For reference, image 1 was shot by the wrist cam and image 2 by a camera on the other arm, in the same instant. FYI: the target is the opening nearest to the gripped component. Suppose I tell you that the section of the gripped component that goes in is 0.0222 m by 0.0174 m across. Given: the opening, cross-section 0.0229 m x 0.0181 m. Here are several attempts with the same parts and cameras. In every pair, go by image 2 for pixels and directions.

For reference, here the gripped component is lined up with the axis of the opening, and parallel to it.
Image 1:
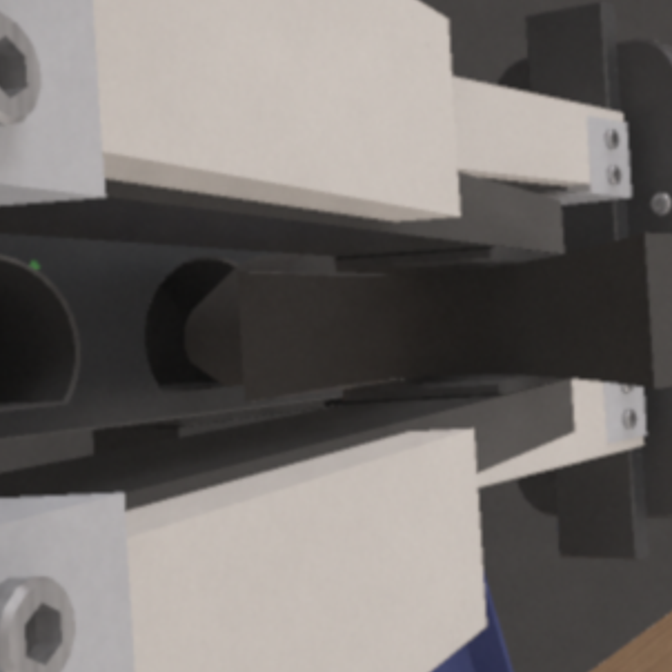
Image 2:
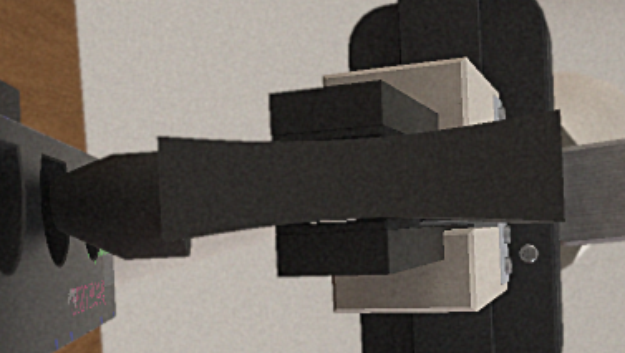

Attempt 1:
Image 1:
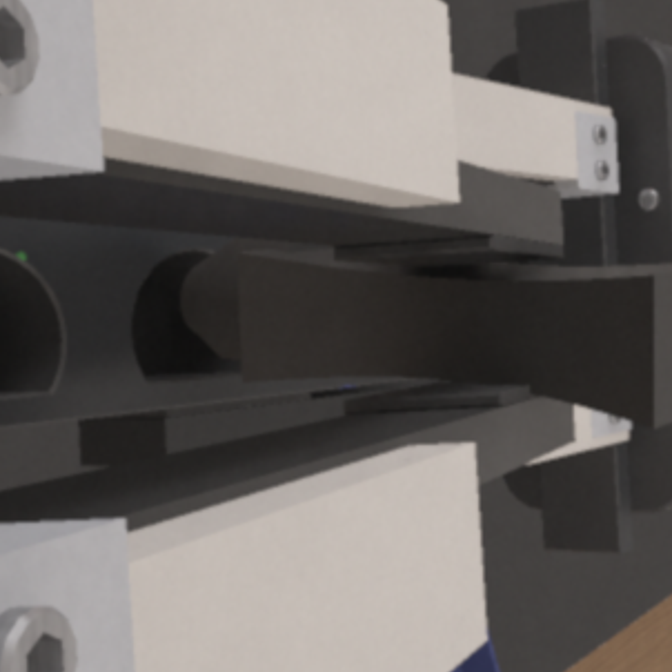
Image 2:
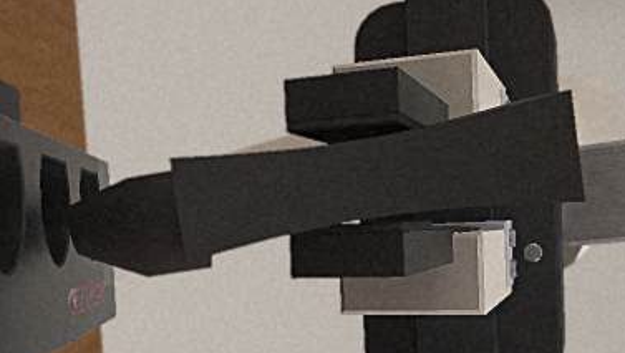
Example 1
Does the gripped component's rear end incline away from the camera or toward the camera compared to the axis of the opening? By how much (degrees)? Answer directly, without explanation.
0 degrees
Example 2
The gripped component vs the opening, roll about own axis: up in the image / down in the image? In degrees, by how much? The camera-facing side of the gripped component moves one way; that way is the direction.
down, 5 degrees
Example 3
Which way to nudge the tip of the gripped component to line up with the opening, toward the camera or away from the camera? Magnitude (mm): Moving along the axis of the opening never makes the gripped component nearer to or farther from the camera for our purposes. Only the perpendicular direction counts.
toward, 0.3 mm
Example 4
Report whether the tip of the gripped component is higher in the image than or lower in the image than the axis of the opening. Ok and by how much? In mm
lower, 4.4 mm
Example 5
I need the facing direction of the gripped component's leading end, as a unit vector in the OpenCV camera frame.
[-0.98, 0.15, 0.15]

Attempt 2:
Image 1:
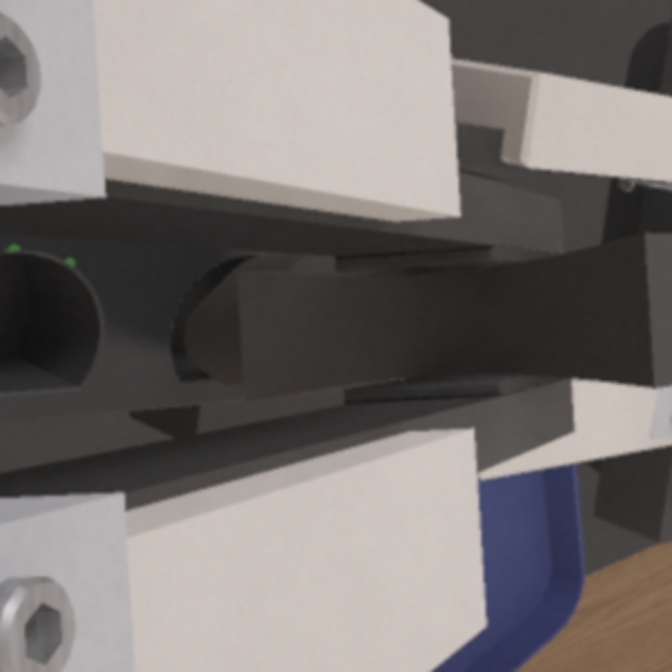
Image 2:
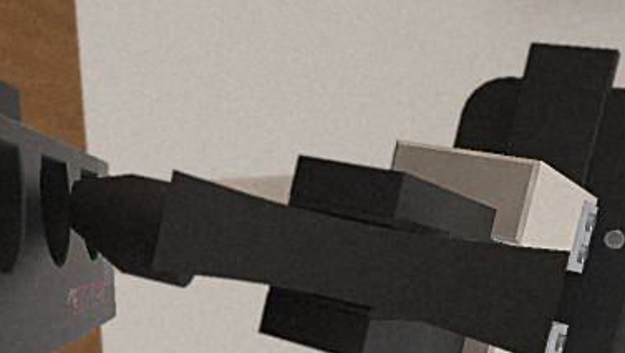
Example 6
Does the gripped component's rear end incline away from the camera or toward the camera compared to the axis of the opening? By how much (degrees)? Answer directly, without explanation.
toward, 10 degrees
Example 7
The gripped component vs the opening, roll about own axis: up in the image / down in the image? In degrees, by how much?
0 degrees
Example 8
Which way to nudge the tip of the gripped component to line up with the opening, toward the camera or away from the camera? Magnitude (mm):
toward, 6.6 mm
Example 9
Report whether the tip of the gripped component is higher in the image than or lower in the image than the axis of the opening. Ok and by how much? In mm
lower, 0.3 mm
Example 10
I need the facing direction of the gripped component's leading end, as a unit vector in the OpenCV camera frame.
[-0.94, -0.22, 0.28]

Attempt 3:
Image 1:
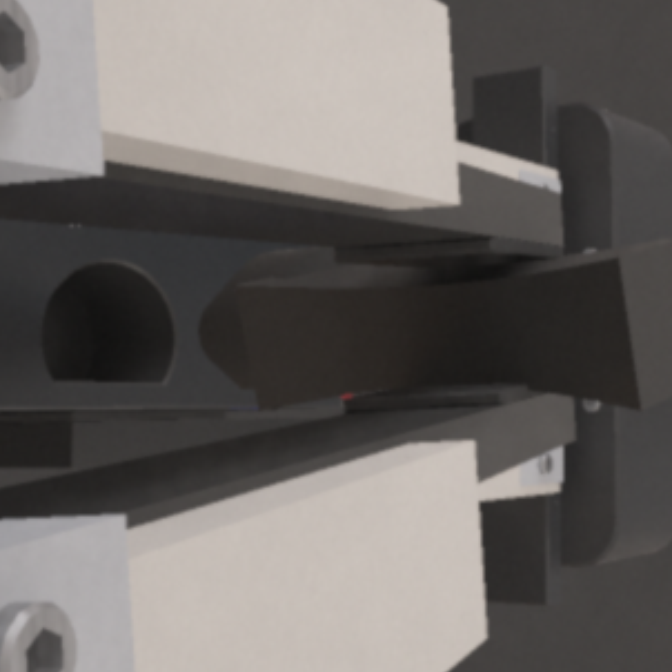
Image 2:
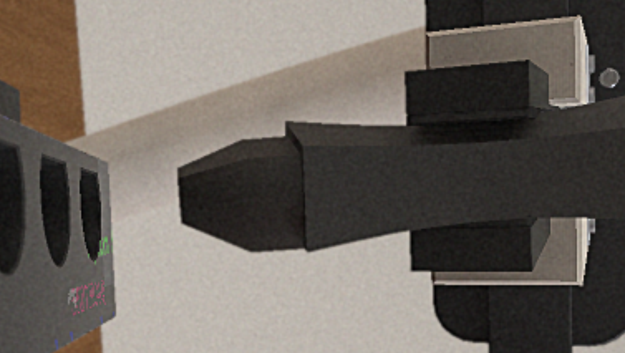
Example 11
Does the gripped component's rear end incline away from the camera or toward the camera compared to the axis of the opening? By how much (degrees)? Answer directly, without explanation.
away, 4 degrees
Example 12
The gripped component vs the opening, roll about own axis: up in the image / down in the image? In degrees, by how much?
down, 15 degrees
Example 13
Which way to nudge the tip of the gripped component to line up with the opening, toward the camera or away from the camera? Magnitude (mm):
away, 2.7 mm
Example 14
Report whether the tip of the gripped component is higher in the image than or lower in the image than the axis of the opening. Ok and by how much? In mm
higher, 0.1 mm
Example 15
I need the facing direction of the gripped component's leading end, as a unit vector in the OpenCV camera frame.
[-0.99, 0.07, 0.08]

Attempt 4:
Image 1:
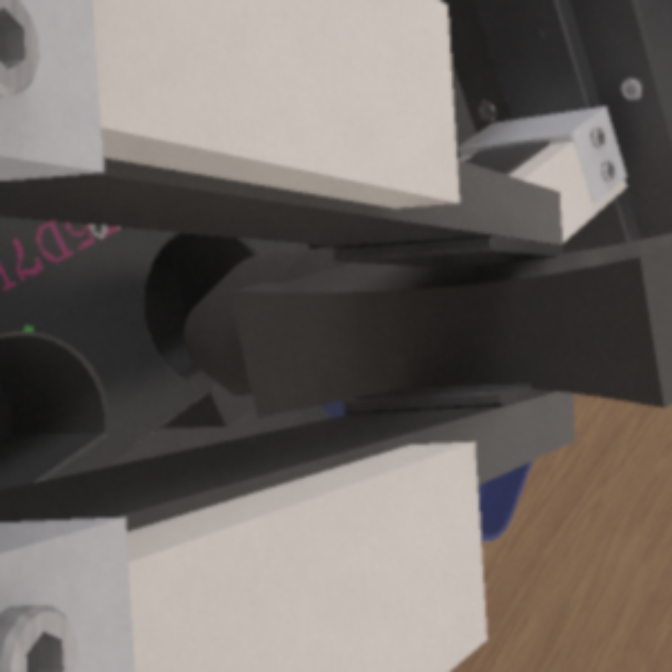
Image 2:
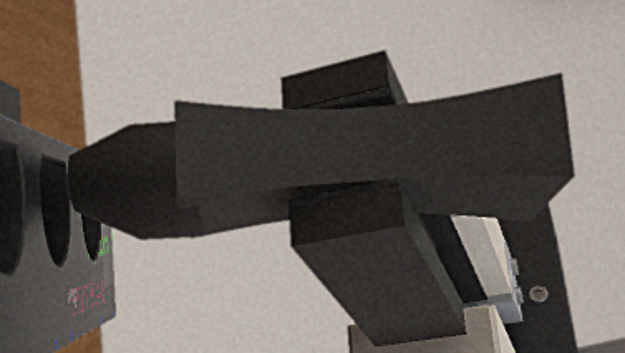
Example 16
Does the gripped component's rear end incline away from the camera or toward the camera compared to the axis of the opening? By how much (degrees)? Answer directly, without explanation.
0 degrees
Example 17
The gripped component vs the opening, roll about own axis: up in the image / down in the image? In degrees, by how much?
up, 14 degrees
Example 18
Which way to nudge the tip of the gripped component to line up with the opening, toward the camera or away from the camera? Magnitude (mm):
toward, 4.2 mm
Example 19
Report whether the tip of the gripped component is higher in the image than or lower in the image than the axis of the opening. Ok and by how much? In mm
higher, 3.0 mm
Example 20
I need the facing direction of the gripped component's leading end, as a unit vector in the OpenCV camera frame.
[-0.99, 0.05, 0.14]
